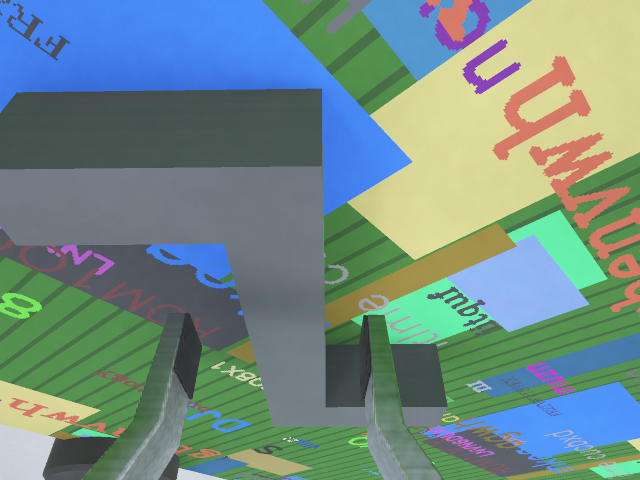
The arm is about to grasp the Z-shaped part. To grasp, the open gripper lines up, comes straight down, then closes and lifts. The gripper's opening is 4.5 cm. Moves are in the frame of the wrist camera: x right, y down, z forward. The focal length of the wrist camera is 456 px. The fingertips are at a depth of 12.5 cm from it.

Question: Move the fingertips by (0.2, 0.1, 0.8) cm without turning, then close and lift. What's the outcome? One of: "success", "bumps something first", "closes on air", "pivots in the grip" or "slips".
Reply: closes on air

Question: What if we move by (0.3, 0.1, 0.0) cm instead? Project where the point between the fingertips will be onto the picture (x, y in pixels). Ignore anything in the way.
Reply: (288, 333)

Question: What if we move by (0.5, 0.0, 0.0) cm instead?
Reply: (298, 331)
